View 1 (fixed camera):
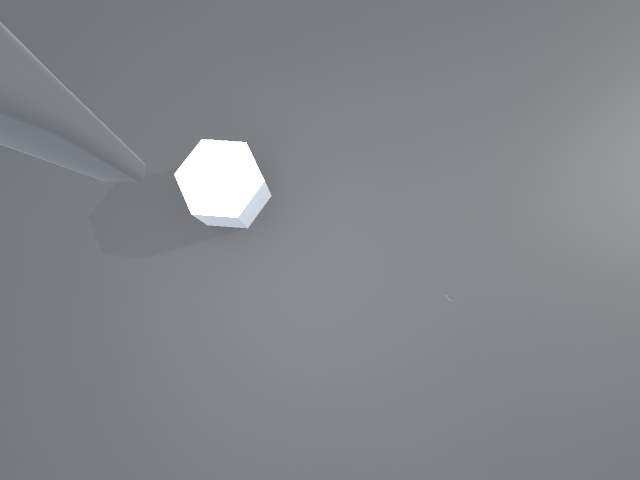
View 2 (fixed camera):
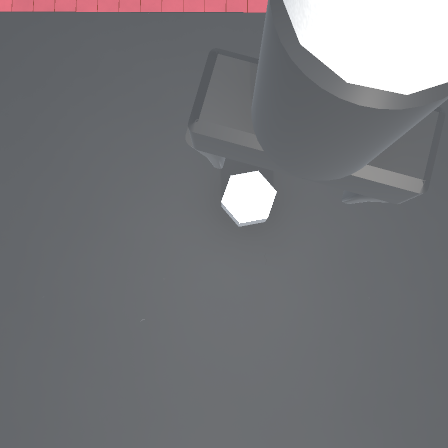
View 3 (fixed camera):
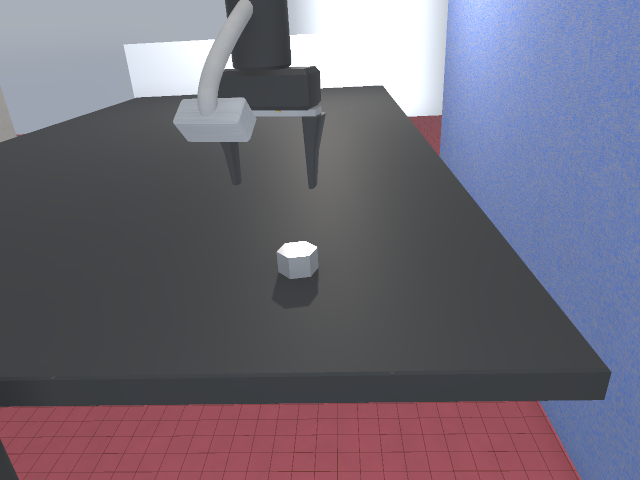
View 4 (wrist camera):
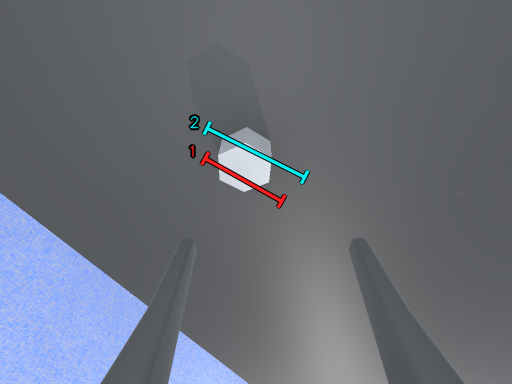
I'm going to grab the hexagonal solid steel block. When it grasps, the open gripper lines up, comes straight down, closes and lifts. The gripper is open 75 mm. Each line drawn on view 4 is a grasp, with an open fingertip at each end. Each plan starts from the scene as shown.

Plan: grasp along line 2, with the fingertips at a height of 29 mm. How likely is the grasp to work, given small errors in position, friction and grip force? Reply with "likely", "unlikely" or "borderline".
unlikely

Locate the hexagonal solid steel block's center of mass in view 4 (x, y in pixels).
[245, 160]

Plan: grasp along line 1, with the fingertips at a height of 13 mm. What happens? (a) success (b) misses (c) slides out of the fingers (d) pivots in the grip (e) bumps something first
c
